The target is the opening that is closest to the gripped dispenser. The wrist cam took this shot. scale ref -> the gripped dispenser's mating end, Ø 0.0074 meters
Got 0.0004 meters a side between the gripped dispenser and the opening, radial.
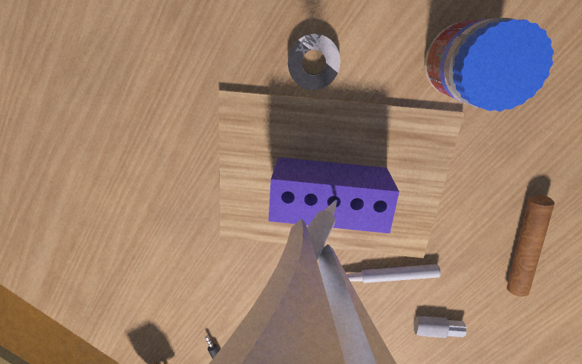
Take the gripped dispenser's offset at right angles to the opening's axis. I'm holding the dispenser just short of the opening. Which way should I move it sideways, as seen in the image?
Left.
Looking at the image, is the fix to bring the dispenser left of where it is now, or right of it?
The fix is to bring it left.
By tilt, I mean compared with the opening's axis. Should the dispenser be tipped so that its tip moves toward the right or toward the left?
Its tip should move toward the left.
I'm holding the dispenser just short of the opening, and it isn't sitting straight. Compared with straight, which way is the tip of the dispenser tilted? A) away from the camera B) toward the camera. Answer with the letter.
A
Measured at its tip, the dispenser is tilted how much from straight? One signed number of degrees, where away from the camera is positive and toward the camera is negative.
+12°
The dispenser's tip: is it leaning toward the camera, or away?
away
